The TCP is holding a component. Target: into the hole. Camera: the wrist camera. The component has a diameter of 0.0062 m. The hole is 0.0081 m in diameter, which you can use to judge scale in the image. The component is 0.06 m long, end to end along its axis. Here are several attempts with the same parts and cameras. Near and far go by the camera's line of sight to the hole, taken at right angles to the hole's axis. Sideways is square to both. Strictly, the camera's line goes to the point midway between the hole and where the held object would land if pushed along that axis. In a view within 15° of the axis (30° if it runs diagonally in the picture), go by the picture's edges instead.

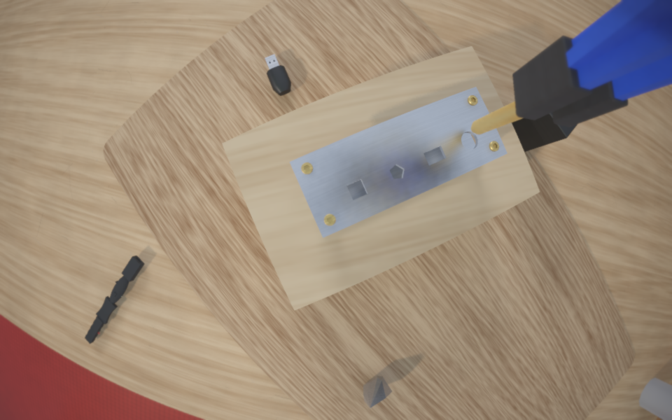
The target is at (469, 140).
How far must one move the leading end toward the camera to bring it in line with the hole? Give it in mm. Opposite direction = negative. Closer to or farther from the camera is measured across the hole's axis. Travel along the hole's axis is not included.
1.9
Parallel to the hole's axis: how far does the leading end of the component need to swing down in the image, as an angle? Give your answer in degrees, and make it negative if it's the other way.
3.2
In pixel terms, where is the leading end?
(474, 129)

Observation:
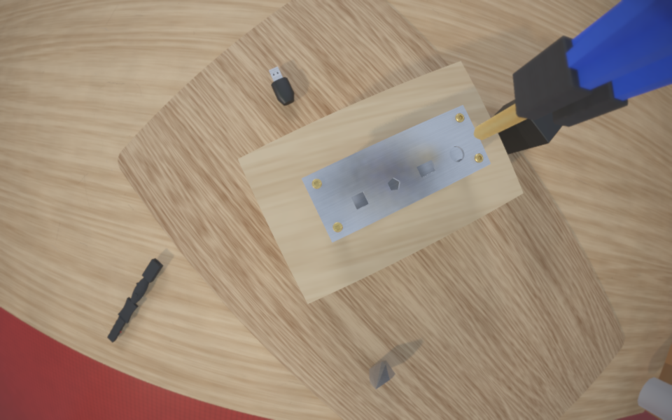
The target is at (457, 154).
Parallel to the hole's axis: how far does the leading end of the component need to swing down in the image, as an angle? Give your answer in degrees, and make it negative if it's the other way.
-1.6
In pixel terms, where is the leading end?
(477, 134)

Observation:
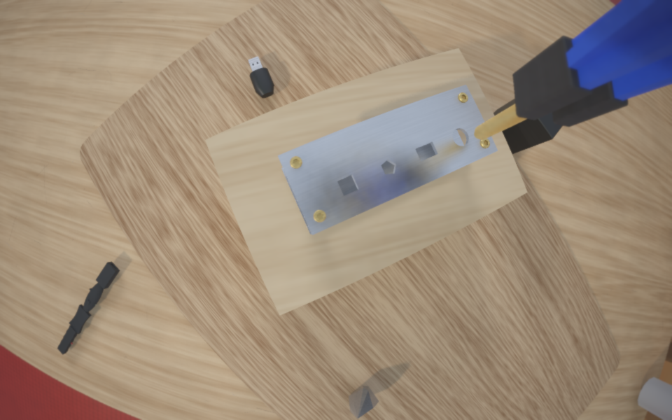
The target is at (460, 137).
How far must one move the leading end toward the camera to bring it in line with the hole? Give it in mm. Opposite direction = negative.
4.4
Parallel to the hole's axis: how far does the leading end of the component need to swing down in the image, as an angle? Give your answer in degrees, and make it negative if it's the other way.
0.2
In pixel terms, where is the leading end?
(477, 134)

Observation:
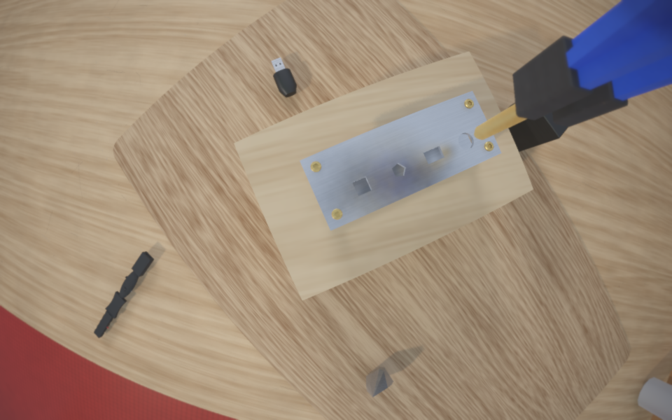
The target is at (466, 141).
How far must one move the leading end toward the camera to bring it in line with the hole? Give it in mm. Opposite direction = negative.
-2.0
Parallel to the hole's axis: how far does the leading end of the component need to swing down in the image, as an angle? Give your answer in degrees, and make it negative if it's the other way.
0.0
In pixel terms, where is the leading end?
(477, 134)

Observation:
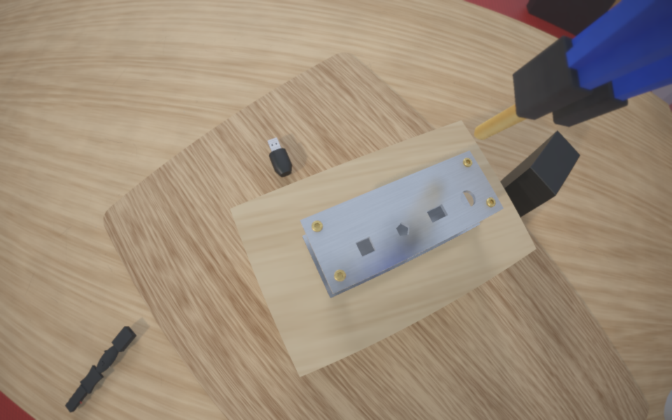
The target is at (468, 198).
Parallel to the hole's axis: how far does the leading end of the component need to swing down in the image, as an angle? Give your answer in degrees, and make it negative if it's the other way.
11.9
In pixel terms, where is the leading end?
(477, 134)

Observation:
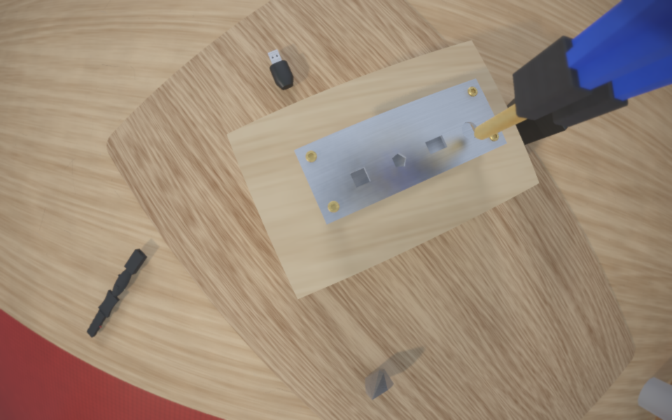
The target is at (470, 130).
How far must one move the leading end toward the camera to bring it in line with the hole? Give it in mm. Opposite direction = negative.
-2.0
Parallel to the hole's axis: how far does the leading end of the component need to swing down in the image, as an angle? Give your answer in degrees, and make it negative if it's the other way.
0.0
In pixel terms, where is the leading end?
(477, 134)

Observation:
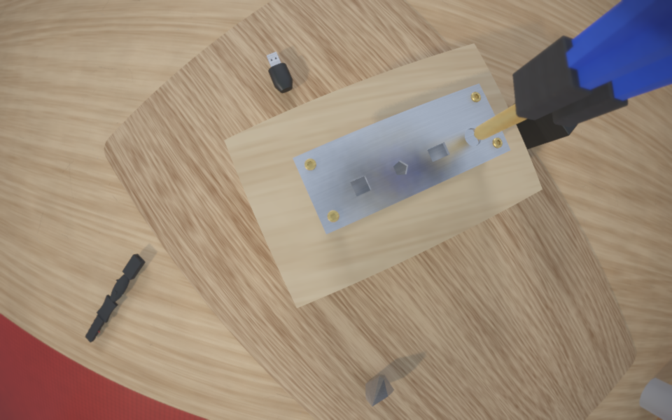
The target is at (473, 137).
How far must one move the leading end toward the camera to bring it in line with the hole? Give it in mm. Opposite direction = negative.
0.0
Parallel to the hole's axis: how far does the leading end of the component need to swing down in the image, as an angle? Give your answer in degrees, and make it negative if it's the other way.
0.0
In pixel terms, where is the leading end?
(477, 134)

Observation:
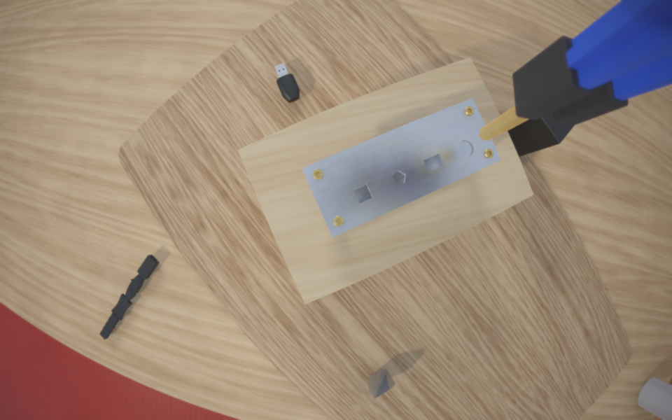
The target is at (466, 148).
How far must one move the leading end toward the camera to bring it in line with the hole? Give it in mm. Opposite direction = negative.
0.9
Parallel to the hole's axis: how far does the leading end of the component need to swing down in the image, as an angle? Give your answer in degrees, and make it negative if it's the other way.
-1.0
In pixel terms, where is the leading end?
(482, 135)
